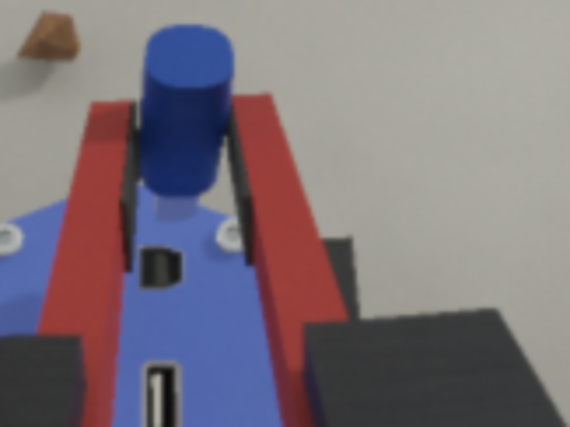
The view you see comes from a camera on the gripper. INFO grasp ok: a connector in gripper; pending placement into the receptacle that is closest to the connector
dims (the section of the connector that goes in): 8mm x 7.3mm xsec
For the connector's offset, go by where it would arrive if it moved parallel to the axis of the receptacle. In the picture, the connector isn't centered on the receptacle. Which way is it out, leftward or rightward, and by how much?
Rightward, 4 mm
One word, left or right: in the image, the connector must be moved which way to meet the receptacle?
left
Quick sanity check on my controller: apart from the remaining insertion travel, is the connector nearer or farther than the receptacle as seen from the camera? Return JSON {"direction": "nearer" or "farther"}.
{"direction": "farther"}
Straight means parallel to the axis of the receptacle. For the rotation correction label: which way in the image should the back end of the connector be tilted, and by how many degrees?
Left, 4°
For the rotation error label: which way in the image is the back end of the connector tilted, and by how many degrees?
Right, 4°
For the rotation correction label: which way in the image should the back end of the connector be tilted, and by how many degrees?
Left, 4°
